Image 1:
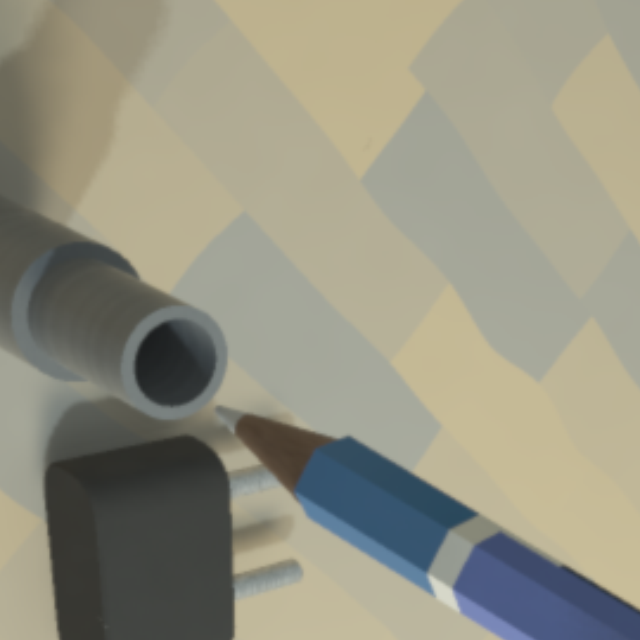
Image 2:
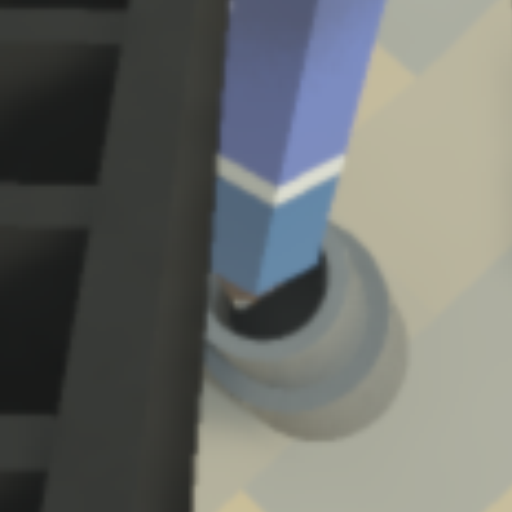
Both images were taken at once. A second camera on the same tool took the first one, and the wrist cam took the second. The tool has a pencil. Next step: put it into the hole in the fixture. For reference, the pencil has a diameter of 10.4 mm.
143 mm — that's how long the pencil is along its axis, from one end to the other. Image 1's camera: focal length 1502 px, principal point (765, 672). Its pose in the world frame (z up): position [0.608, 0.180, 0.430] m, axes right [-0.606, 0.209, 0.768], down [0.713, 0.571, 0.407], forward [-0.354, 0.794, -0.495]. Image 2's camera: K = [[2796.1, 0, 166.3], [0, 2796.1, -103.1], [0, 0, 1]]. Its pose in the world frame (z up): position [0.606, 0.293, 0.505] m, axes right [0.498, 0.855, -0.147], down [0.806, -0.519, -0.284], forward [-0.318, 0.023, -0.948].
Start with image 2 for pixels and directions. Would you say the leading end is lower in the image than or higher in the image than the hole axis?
Lower
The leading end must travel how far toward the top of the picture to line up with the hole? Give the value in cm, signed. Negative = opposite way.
0.4
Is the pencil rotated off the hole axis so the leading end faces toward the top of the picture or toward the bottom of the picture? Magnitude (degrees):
10 degrees down
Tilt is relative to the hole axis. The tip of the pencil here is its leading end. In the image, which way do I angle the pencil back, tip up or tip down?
Tip up
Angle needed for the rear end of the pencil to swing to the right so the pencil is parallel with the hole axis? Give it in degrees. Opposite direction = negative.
-11
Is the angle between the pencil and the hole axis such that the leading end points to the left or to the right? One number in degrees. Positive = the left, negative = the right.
11
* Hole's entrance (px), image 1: (176, 363)
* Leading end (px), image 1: (217, 409)
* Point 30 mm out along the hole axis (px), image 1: (329, 445)
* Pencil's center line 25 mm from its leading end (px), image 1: (384, 510)
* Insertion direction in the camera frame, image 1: [-0.77, -0.41, 0.49]
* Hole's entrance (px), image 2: (264, 276)
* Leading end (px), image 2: (240, 300)
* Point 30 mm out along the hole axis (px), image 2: (218, 214)
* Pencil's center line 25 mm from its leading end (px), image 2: (263, 189)
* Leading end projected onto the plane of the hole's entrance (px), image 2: (262, 327)
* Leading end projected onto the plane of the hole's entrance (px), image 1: (143, 368)
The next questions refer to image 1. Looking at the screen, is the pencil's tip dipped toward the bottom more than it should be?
No
